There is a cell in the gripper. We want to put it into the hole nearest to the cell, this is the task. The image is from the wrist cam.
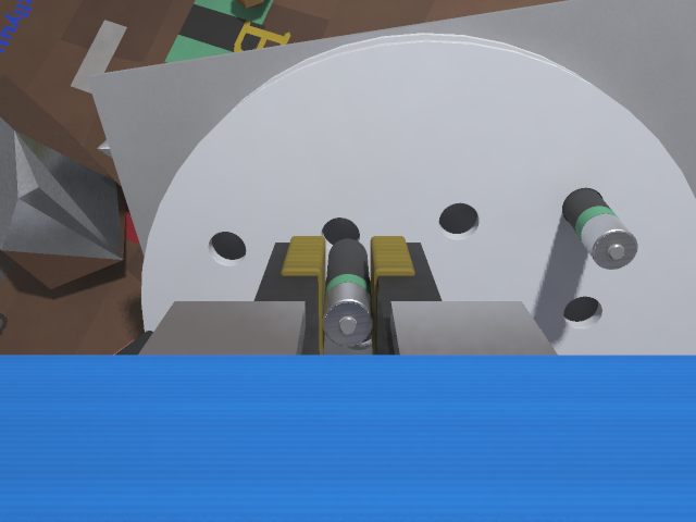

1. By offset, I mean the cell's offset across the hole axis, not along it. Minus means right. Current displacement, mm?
-3 mm
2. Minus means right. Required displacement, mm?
3 mm
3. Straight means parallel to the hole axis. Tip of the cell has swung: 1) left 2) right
1
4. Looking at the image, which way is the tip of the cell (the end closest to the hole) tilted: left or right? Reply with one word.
left
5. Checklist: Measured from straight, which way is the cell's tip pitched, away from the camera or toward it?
The tip is pitched 7.7° away from the camera.
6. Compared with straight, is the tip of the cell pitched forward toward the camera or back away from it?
The tip is pitched back away from the camera.
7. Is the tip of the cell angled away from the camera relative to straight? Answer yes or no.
yes
